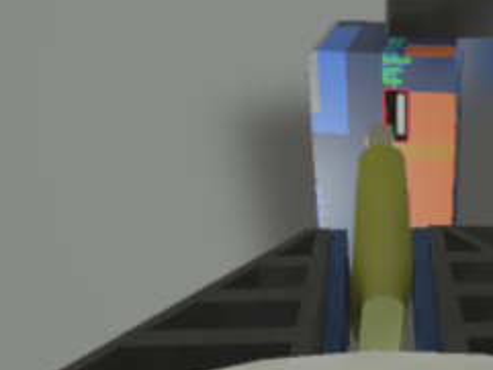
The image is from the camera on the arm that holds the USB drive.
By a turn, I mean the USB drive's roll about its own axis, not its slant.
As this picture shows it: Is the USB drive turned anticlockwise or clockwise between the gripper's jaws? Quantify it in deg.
5.9 degrees clockwise
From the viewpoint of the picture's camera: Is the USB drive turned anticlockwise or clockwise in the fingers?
clockwise
